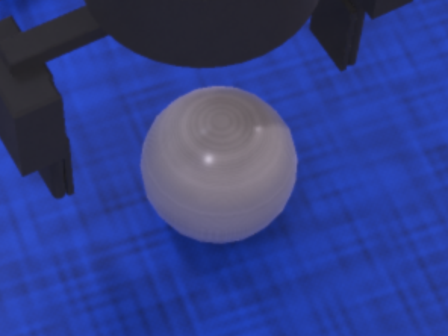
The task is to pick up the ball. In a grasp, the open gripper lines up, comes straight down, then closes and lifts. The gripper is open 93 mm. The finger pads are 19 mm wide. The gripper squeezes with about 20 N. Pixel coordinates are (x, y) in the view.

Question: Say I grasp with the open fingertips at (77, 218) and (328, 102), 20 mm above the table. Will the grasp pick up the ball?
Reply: Yes
